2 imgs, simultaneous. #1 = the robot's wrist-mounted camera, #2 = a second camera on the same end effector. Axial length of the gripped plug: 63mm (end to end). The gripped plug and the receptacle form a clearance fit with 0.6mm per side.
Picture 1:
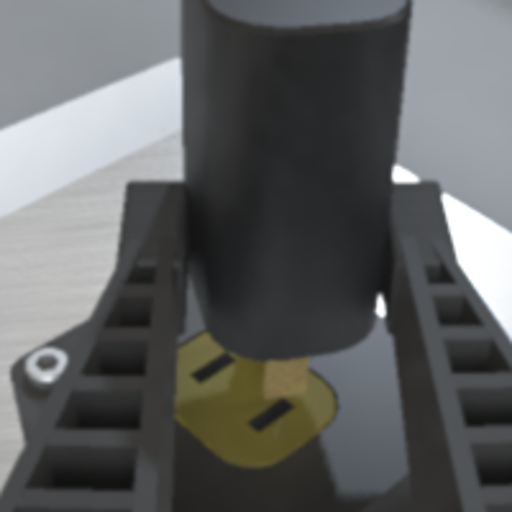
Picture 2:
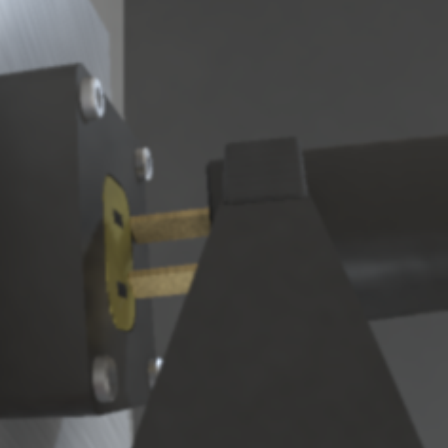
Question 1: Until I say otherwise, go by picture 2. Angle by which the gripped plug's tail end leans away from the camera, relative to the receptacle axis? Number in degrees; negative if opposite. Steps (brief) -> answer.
If it were straight, the gripped plug would be seen about 78° from end-on
It's seen about 81° from end-on
Its tail end leans 81 - 78 = 3° away from the camera, so its leading end points towards the camera
=> +3
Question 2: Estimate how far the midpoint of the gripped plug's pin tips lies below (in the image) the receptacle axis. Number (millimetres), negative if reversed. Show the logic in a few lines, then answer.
Leading end at (131, 257), receptacle at (120, 254)
Gap along the axis ≈ 0.5 mm
Pushed straight in, it lands at (128, 257)
Its miss has a component of 4.2 px down in the image
Scale that way ≈ 5.56 px/mm
Offset = 4.2 / 5.56 = 0.8 mm
=> +0.8
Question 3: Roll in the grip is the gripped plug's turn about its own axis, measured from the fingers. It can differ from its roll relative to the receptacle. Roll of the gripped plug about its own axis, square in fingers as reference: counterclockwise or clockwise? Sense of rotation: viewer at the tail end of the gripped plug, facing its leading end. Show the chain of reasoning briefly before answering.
Across its leading end, its midline runs from (130, 288) to (131, 228)
Square in the fingers, that would run from (128, 283) to (133, 233)
So it's rolled about 12° counterclockwise
=> counterclockwise
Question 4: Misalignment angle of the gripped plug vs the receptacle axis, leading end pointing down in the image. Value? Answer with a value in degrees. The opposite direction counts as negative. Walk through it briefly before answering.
Leading end at (131, 257)
50 mm back along its center line: (401, 226)
If it were straight, that would be at (403, 232)
The difference has a component of 6.2 px up in the image
At about 5.48 px/mm, that's 6.2 / 5.48 = 1.1 mm
Its tail end leans asin(1.1 / 50) = 1° that way, so its leading end points down in the image
=> +1
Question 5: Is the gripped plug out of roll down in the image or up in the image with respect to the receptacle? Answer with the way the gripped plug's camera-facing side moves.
up
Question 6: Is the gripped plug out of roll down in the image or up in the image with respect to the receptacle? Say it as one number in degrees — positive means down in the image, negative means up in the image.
-30
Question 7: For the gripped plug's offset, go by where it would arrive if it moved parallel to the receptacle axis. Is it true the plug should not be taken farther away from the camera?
Yes
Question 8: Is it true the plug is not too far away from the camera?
No
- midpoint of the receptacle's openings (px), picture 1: (241, 390)
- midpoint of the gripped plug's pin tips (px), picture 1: (273, 365)
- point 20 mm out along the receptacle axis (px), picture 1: (242, 291)
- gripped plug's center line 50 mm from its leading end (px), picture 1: (287, 68)
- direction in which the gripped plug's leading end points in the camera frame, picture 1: [-0.01, 0.82, 0.58]
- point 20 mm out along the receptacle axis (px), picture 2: (233, 243)
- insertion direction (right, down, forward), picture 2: [-0.99, 0.09, 0.07]
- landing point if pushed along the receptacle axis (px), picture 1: (273, 367)
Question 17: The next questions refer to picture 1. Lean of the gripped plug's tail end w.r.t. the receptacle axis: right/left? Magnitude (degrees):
0 deg
